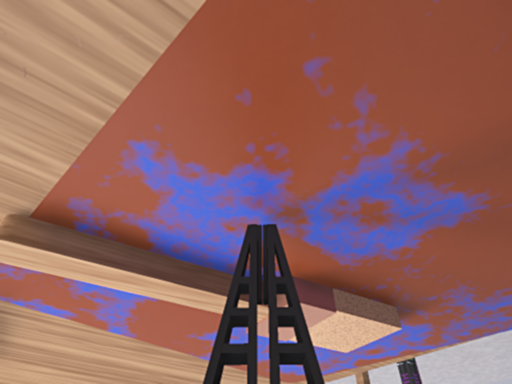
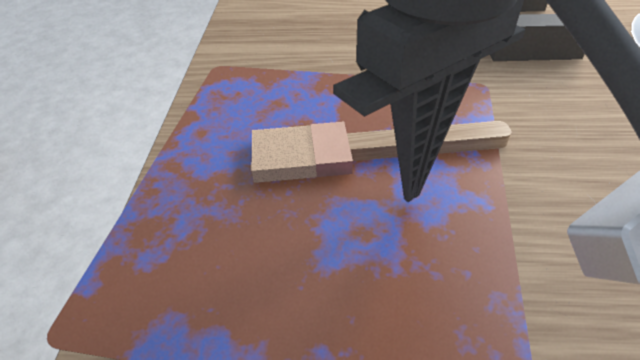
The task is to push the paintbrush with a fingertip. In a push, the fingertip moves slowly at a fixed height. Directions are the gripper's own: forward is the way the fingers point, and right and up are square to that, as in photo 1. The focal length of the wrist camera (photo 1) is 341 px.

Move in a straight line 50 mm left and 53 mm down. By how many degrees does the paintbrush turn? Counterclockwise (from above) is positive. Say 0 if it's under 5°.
18
